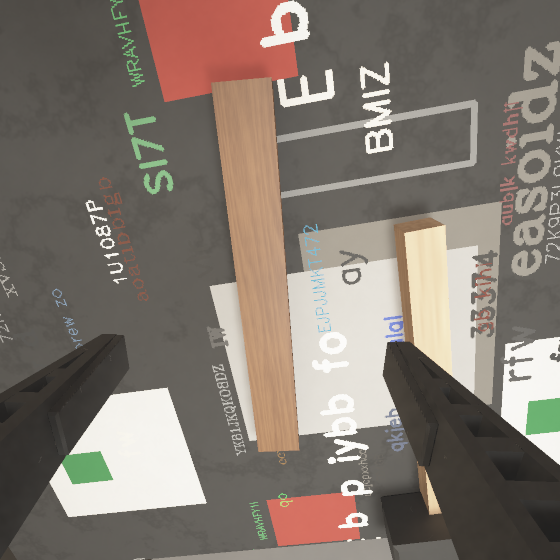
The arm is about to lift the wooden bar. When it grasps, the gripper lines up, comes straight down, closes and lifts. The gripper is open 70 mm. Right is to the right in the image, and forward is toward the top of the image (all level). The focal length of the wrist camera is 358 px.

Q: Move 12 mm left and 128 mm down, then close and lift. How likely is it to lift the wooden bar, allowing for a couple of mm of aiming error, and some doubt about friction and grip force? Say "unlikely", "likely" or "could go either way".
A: likely

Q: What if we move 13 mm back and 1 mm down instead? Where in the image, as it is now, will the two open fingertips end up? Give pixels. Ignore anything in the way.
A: (136, 388) and (378, 395)

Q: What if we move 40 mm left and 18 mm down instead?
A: (28, 319) and (244, 325)

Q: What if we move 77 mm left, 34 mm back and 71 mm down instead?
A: (44, 330) and (184, 334)

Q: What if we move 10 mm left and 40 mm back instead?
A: (113, 459) and (337, 466)
